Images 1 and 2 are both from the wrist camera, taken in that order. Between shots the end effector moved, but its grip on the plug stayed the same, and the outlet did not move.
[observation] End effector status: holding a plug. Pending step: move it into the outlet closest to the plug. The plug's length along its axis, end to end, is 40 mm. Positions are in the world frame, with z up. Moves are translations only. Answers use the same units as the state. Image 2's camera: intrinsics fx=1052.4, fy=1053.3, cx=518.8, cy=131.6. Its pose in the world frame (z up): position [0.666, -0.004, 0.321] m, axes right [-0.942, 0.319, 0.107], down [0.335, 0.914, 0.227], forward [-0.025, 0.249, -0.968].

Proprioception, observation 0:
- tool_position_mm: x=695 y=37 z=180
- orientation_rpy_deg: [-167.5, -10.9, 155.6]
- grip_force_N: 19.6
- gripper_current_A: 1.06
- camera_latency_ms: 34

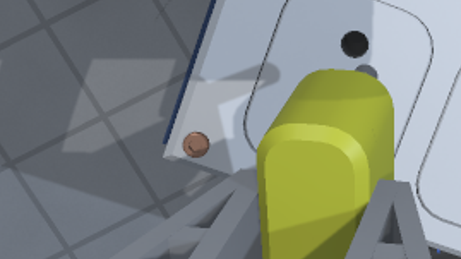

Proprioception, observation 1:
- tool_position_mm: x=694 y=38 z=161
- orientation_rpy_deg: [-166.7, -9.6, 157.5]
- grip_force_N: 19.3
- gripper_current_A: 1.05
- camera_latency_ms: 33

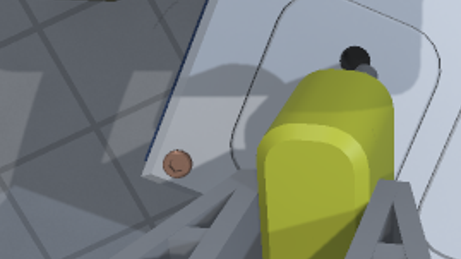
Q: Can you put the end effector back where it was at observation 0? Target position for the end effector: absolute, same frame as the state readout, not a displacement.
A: x=695 y=37 z=180
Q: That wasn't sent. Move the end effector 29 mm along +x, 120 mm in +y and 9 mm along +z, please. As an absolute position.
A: x=723 y=158 z=170
